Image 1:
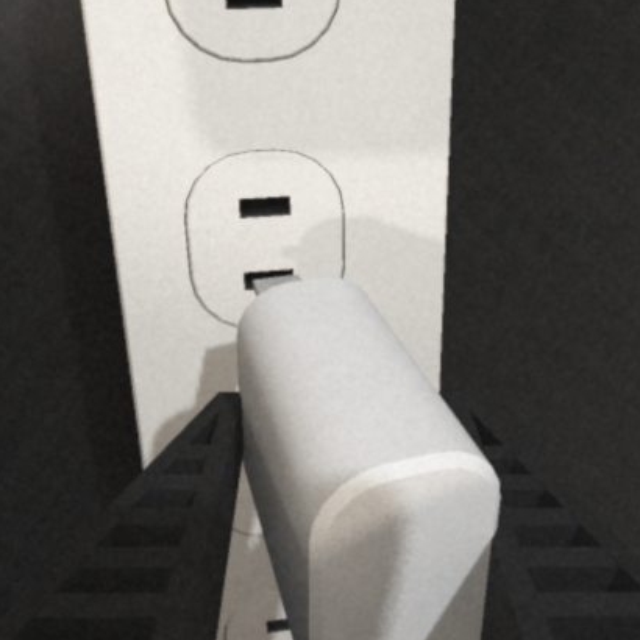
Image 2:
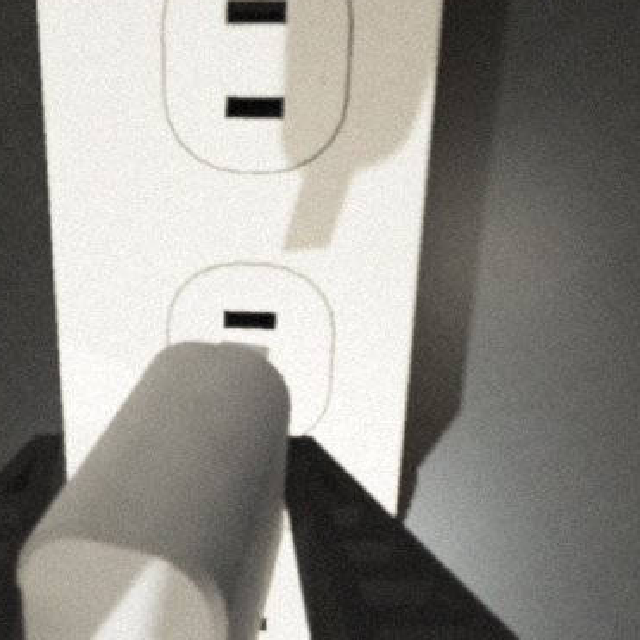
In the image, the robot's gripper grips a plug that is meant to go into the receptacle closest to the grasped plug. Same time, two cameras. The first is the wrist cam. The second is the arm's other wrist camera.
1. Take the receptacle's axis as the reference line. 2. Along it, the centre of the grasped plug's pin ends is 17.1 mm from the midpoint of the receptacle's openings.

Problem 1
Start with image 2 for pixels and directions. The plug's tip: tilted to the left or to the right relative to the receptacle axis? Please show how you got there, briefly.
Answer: Tip at (243, 390)
30 mm back along its center line: (181, 538)
If it were straight, that would be at (231, 550)
The difference has a component of 51.6 px to the left
At about 10.37 px/mm, that's 51.6 / 10.37 = 5.0 mm
Its back end leans asin(5.0 / 30) = 10° that way, so its tip points to the right
Final answer: right

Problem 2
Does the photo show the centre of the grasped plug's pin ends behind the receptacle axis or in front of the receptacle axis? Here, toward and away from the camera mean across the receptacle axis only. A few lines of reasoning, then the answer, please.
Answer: Image 2: tip at (243, 390), receptacle at (249, 358)
Image 1: tip at (276, 321), receptacle at (266, 244)
Let g be the gap along the axis, d the offset away from image 2's camera, and s the offset to the right in image 2
s ≈ -0.4 mm
In image 2 it looks 4.2 mm out along the axis: 0.47 g + 0.88 d = 4.2
In image 1 it looks 10.9 mm out along the axis: 0.4 g - 0.91 d - 0.1 s = 10.9
Solving: g = 17.2 mm, d = -4.4 mm
Final answer: in front

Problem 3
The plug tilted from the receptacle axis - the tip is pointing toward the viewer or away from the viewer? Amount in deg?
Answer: away, 1°

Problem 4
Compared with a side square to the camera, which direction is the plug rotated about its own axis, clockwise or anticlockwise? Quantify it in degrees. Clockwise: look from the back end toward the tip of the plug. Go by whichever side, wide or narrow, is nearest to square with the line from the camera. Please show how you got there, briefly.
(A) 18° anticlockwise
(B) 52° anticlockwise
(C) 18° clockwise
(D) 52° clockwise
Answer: Across its tip, its midline runs from (220, 386) to (267, 393)
Square to the camera, that would run from (221, 380) to (266, 400)
So it's rolled about 18° anticlockwise
Final answer: A
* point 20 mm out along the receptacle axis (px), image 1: (274, 303)
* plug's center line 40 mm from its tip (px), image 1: (372, 531)
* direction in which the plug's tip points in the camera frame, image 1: [-0.31, -0.35, 0.88]
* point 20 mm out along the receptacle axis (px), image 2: (244, 432)
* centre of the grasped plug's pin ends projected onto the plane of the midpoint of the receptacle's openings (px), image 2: (248, 331)
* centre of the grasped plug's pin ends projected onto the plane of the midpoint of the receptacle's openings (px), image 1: (269, 268)

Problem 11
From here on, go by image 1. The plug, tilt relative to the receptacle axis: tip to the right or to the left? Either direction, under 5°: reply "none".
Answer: left

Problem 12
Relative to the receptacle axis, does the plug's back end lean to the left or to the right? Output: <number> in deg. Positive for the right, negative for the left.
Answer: 9
